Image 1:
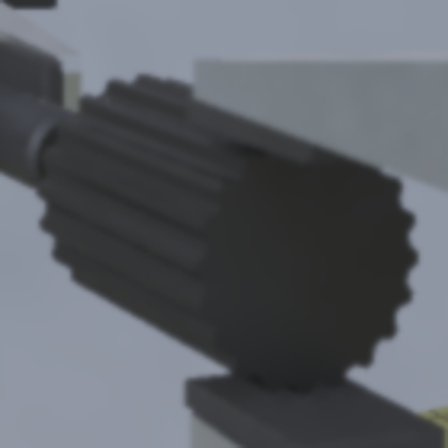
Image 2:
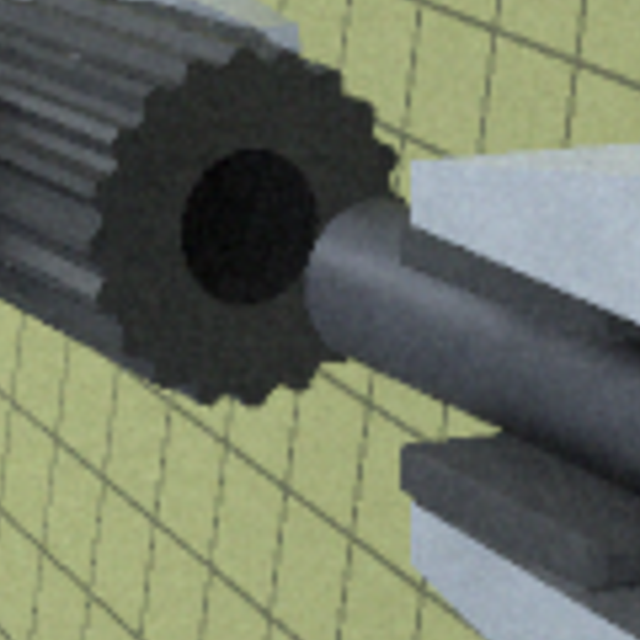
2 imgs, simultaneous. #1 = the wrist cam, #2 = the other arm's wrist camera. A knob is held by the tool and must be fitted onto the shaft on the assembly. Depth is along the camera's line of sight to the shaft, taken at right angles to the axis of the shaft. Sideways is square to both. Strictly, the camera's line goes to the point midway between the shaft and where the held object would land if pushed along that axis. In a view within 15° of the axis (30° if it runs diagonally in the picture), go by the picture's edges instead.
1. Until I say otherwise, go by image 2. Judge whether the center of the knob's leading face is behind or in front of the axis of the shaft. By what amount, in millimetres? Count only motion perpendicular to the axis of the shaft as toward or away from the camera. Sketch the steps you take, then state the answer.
Image 2: leading end at [250, 227], shaft at [369, 277]
Image 1: leading end at [137, 187], shaft at [69, 157]
Let g be the gap along the axis, d the offset away from image 2's camera, and s the offset downward in image 2
s ≈ 0.0 mm
In image 2 it looks 6.6 mm out along the axis: 0.56 g - 0.83 d = 6.6
In image 1 it looks 6.1 mm out along the axis: 0.52 g + 0.64 d + 0.57 s = 6.1
Solving: g = 11.8 mm, d = 0.0 mm
Final answer: 0.0 mm
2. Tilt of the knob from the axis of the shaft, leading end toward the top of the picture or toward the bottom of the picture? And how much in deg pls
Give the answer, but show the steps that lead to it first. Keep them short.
Leading end at [250, 227]
20 mm back along its center line: [78, 154]
If it were straight, that would be at [78, 154]
The difference has a component of 0.0 px toward the top of the picture
At about 17.14 px/mm, that's 0.0 / 17.14 = 0.0 mm
Its tail end leans asin(0.0 / 20) = 0° that way
Final answer: 0°
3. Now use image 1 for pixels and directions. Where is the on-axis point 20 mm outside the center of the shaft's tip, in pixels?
[191, 211]
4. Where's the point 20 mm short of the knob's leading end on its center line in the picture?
[278, 248]
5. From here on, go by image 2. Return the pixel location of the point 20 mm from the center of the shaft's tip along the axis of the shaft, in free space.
[174, 195]
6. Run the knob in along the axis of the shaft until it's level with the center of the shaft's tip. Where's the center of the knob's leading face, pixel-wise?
[369, 277]
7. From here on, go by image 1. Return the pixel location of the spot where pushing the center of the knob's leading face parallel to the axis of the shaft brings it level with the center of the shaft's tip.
[69, 157]
